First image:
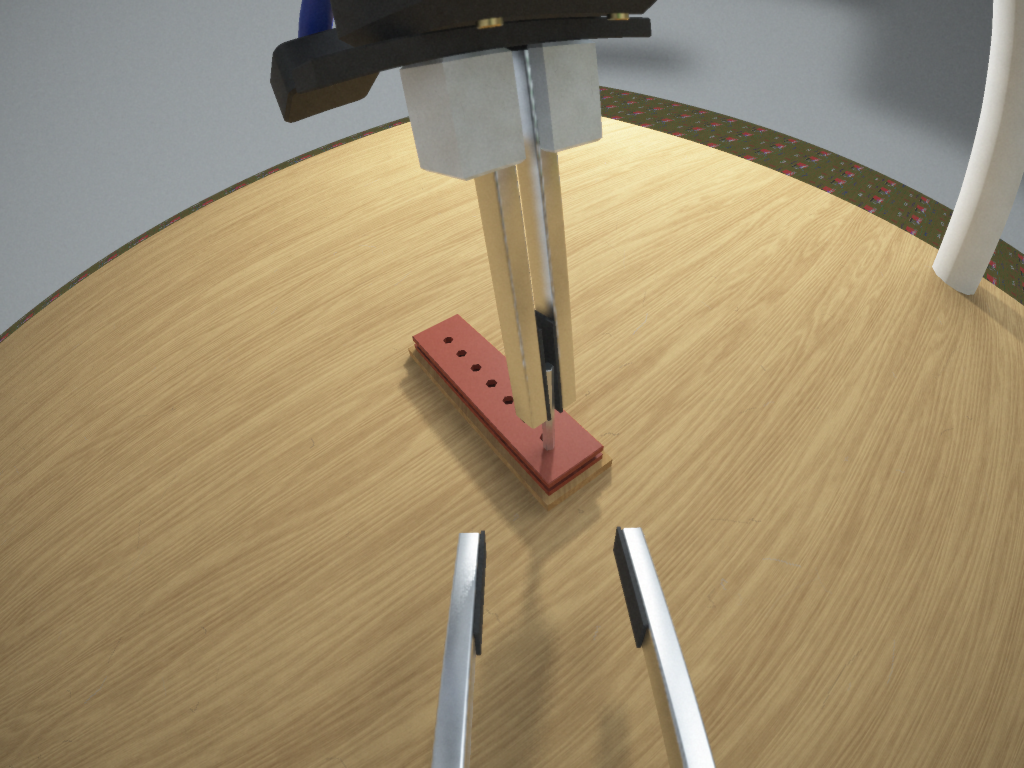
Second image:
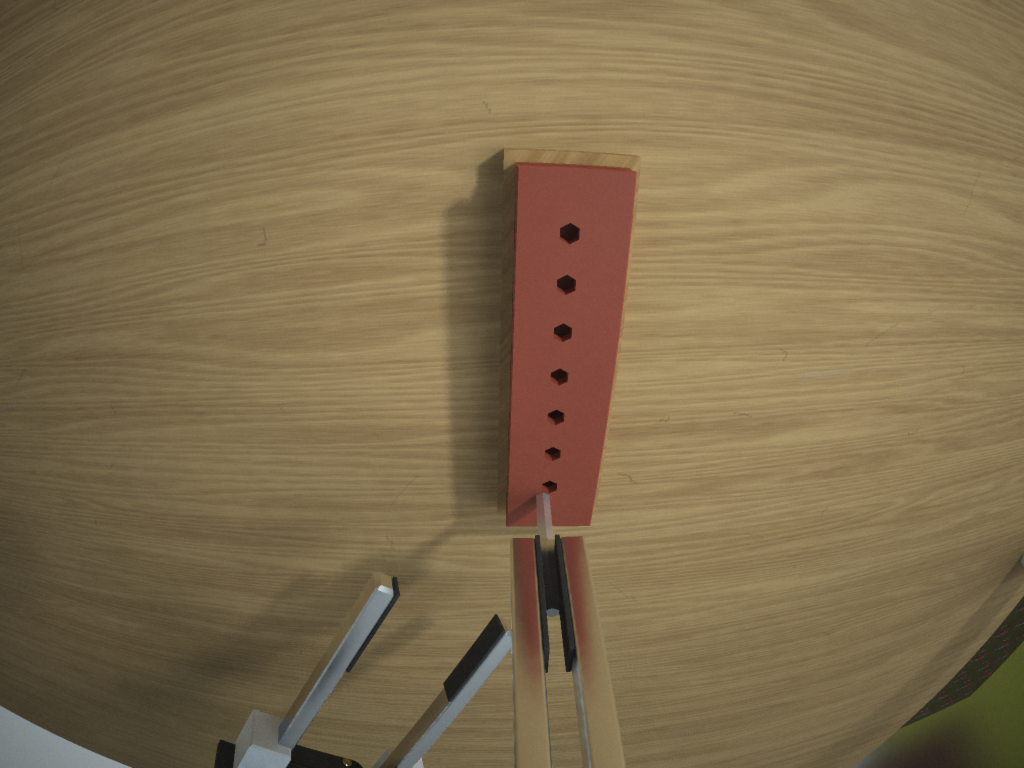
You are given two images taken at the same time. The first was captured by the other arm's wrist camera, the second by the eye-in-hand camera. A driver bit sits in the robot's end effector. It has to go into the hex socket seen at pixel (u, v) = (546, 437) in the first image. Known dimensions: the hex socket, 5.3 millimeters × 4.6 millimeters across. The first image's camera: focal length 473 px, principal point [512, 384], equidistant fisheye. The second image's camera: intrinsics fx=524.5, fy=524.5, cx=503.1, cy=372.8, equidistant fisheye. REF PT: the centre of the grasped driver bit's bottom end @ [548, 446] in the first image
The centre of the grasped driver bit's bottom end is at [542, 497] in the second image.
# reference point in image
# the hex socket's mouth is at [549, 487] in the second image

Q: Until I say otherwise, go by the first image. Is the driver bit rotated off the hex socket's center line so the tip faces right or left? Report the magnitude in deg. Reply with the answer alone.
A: 0°
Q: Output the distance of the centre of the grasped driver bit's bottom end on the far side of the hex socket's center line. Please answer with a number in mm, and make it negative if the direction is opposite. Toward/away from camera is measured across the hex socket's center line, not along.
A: -4.4
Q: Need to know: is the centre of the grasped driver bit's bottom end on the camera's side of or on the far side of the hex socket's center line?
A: camera's side
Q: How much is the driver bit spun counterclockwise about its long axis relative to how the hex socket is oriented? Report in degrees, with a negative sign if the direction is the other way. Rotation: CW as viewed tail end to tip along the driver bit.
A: 2
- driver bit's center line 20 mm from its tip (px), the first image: [548, 413]
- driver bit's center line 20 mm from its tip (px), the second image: [546, 545]
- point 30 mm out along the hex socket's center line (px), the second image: [556, 562]
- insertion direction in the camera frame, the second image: [0.00, -0.49, 0.87]
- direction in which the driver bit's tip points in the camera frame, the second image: [0.00, -0.49, 0.87]
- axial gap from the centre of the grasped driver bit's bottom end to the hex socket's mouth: 0.2 mm
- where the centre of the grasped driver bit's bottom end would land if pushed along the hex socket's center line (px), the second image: [542, 497]
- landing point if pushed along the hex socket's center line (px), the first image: [548, 446]
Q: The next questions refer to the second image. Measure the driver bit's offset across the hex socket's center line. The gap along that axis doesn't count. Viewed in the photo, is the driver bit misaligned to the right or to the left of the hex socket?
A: Left
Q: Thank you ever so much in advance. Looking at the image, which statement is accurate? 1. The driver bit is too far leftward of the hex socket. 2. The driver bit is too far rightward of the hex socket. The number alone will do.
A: 1
